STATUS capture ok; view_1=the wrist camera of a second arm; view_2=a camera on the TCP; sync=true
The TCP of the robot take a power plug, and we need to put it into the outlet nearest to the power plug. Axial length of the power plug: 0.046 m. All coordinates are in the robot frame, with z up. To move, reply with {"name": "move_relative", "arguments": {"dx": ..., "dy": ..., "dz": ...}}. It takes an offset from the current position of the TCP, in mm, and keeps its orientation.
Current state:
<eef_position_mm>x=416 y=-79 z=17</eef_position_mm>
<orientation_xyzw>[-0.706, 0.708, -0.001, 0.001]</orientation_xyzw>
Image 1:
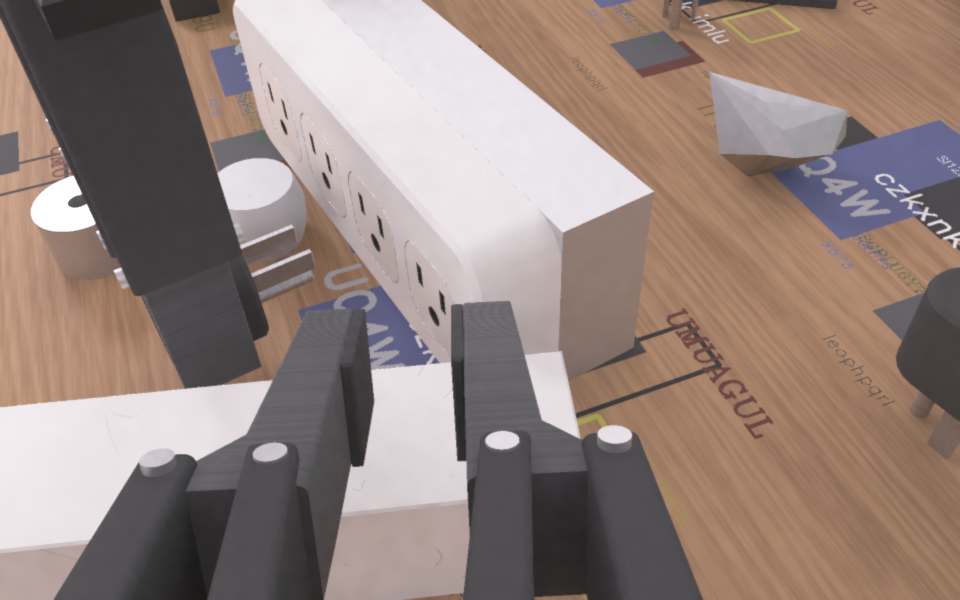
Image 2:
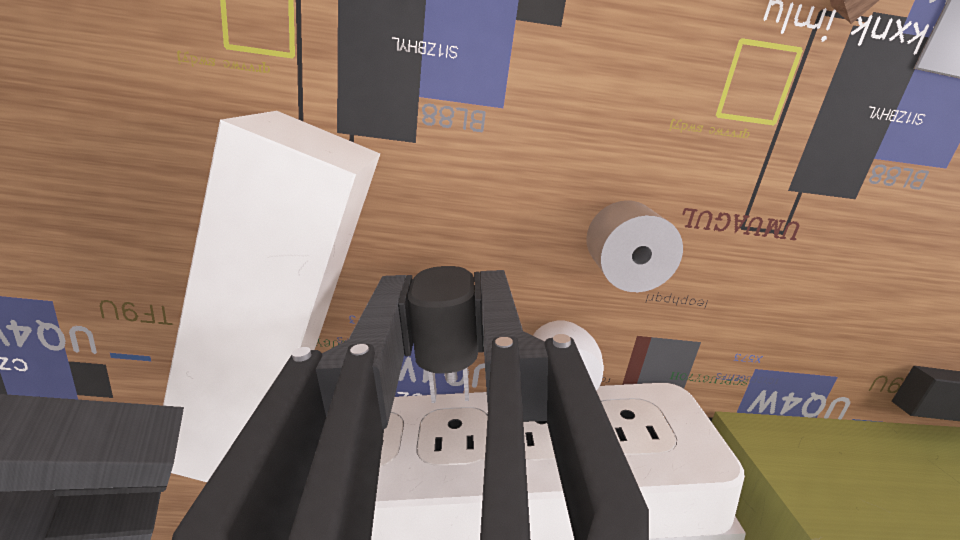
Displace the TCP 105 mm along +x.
{"name": "move_relative", "arguments": {"dx": 105, "dy": 0, "dz": 0}}
